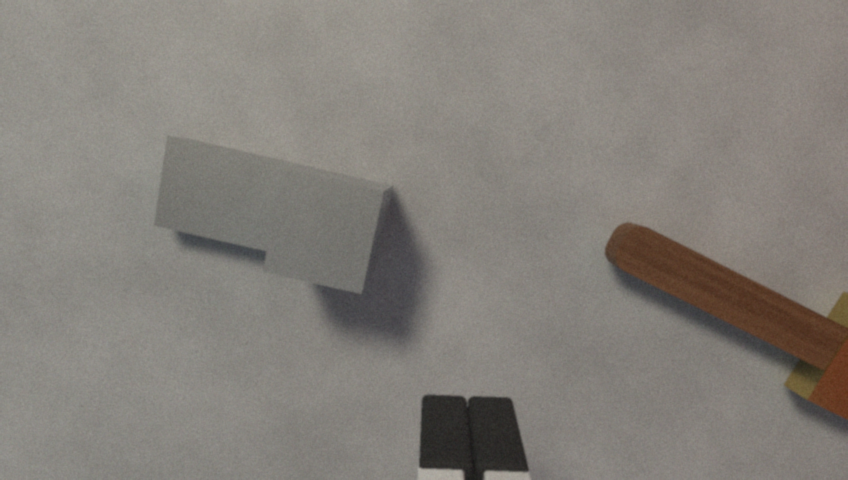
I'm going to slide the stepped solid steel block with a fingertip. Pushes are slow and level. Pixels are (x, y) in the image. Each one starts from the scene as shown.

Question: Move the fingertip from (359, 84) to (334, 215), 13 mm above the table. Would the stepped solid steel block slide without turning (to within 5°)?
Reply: No.

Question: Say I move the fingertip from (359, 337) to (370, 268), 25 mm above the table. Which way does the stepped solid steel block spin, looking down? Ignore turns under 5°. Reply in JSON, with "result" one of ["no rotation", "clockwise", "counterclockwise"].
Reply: {"result": "counterclockwise"}

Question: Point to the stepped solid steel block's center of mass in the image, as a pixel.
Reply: (301, 214)

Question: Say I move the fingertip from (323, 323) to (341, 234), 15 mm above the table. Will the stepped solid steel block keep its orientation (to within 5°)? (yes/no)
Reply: no

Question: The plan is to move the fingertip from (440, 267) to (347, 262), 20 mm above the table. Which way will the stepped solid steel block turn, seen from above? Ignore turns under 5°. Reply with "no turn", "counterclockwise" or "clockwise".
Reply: clockwise

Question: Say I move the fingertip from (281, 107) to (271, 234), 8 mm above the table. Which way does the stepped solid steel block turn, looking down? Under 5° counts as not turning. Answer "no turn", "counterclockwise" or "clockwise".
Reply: counterclockwise

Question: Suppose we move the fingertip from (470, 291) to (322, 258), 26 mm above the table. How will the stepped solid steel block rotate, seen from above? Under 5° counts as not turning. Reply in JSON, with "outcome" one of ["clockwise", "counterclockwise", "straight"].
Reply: {"outcome": "clockwise"}

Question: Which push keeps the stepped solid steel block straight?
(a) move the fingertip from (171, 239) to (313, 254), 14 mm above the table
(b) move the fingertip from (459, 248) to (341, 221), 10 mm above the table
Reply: (b)

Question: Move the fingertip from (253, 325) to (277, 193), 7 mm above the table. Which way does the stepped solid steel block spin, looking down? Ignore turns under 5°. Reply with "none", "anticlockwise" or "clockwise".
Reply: clockwise

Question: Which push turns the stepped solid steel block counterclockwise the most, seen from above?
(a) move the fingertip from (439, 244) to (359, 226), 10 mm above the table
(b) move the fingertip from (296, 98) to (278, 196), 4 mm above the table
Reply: (b)
